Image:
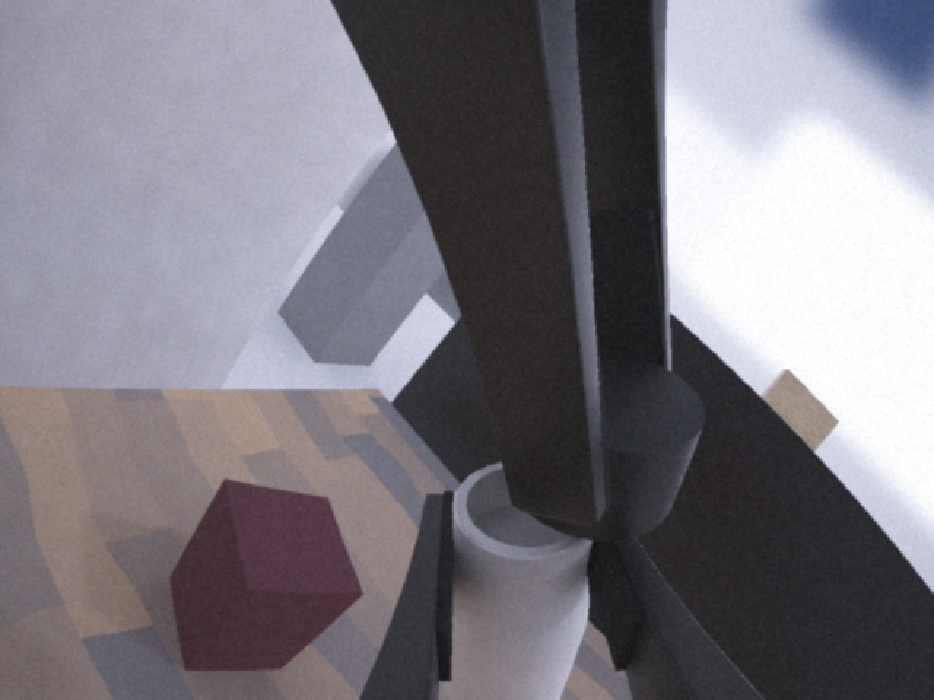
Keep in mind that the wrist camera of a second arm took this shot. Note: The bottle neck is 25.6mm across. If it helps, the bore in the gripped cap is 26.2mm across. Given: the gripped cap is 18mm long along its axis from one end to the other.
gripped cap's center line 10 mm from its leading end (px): (603, 432)
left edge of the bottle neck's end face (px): (458, 492)
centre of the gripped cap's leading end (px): (591, 477)
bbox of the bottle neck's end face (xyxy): [456, 460, 595, 555]
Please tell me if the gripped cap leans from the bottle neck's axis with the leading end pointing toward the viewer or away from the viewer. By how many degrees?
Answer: 1° away
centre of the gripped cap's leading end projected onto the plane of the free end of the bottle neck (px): (588, 493)
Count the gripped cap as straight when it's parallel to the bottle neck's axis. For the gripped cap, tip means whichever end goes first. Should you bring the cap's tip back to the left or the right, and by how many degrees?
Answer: The right, 3°
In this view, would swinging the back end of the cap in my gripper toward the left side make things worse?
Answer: No
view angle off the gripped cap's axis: 51°
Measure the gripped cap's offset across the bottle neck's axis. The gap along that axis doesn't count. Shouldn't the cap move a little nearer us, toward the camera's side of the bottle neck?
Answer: Yes
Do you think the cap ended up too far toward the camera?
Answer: No
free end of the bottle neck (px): (526, 503)
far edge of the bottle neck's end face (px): (535, 461)
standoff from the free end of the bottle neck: 3.7 mm
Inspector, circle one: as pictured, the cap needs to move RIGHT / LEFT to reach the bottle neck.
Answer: Left
